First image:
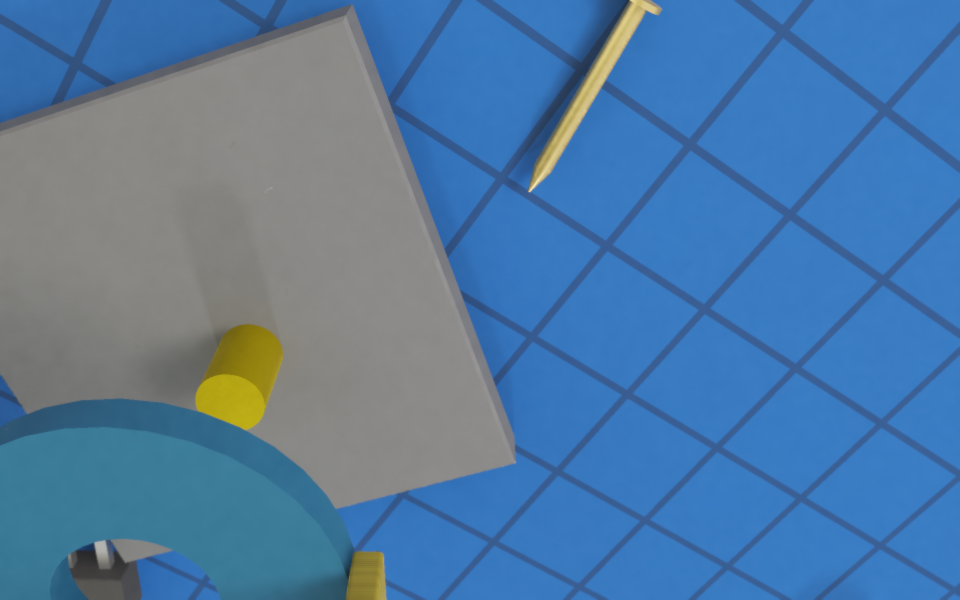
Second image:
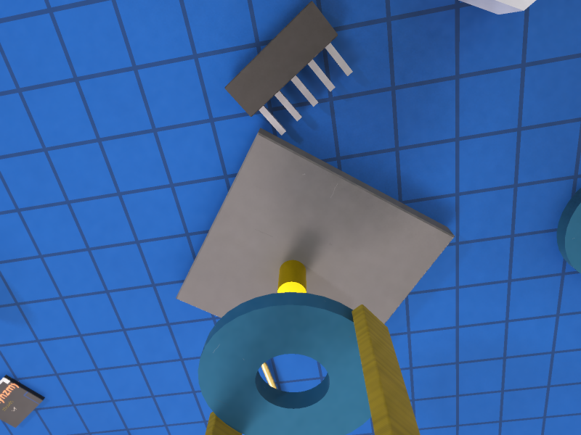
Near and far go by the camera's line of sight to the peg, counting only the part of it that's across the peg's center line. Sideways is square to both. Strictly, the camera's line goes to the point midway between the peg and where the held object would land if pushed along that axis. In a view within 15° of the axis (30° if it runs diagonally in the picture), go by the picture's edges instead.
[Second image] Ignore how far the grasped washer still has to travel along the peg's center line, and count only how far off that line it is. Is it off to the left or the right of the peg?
right

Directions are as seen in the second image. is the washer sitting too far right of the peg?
yes

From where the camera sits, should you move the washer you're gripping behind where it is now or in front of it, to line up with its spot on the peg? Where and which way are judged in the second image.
Behind
